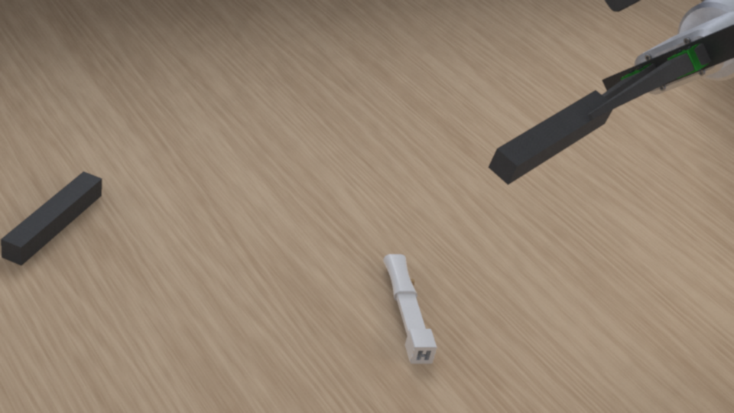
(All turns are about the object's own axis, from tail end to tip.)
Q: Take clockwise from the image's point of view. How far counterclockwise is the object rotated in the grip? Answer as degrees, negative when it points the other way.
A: 32

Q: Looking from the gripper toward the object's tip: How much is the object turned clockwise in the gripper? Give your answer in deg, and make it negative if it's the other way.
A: 32
